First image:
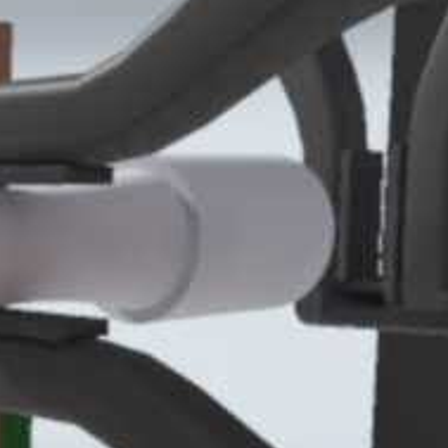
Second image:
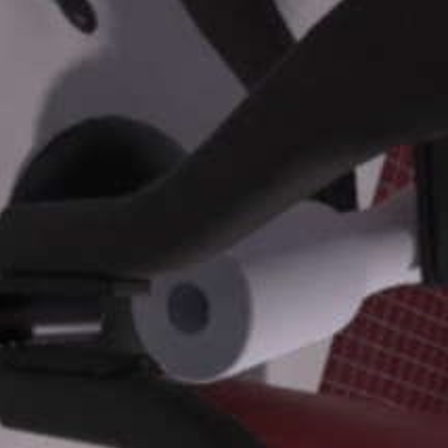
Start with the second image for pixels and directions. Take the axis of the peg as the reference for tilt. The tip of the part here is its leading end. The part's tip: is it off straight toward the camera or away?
Toward, by 6°.

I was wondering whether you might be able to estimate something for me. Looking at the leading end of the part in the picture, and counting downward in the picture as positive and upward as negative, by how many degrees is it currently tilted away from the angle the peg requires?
+10°

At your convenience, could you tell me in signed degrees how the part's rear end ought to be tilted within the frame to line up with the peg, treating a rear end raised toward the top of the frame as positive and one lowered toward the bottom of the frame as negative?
-10°

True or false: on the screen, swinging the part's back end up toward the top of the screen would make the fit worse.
True

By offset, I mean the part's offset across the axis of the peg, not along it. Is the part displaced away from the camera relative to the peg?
No

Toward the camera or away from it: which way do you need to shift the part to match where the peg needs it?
Away
